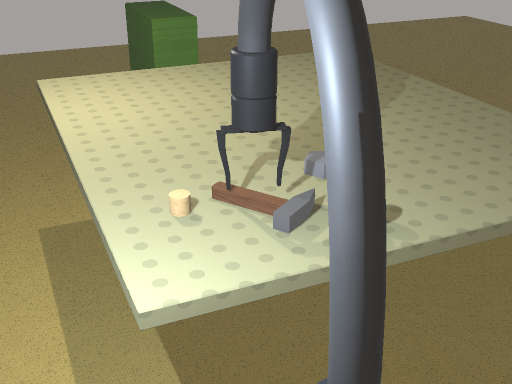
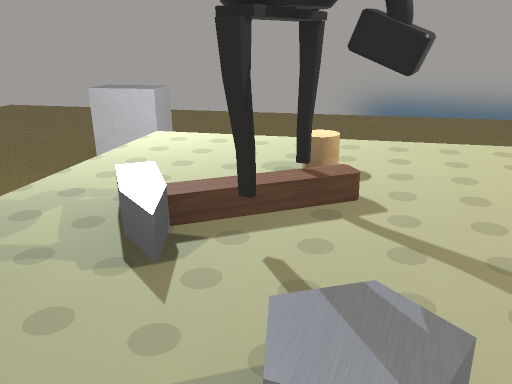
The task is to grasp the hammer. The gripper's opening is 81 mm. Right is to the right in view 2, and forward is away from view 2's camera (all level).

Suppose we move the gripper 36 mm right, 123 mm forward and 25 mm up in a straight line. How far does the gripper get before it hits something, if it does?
All the way
